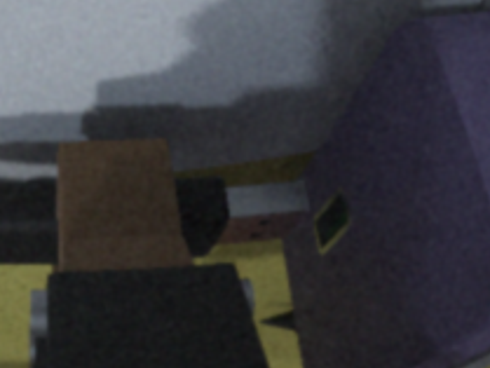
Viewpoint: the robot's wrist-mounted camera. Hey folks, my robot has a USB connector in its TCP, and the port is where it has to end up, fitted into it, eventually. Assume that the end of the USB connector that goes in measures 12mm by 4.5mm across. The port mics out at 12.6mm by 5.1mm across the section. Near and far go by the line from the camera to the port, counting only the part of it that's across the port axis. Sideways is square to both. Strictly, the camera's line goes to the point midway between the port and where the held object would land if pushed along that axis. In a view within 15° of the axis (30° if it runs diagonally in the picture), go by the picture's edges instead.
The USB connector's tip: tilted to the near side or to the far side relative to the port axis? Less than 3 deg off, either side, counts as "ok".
ok
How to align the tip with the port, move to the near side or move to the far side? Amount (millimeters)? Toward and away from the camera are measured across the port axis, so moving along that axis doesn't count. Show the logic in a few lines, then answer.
Tip at (296, 210), port at (331, 221)
Gap along the axis ≈ 8.2 mm
Pushed straight in, it lands at (348, 203)
Its miss has a component of 18.5 px to the near side
Scale that way ≈ 2.6 px/mm
Offset = 18.5 / 2.6 = 7.1 mm
Answer: 7.1 mm to the far side
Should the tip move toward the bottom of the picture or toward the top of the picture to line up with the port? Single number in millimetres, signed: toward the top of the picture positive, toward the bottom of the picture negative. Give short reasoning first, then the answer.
Tip at (296, 210), port at (331, 221)
Gap along the axis ≈ 8.2 mm
Pushed straight in, it lands at (348, 203)
Its miss has a component of 15.8 px toward the top of the picture
Scale that way ≈ 6.45 px/mm
Offset = 15.8 / 6.45 = 2.4 mm
Answer: -2.4
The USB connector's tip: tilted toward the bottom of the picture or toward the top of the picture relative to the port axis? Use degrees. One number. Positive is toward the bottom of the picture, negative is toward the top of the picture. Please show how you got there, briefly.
Tip at (296, 210)
30 mm back along its center line: (85, 225)
If it were straight, that would be at (85, 226)
The difference has a component of 1.2 px toward the top of the picture
At about 7.06 px/mm, that's 1.2 / 7.06 = 0.2 mm
Its back end leans asin(0.2 / 30) = 0° that way
Answer: 0
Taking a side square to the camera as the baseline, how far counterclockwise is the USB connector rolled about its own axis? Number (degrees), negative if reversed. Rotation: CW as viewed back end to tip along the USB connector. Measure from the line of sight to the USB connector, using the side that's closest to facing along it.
20
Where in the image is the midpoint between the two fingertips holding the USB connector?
(102, 193)
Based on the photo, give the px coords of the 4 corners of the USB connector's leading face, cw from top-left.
(305, 179), (311, 208), (286, 238), (281, 211)
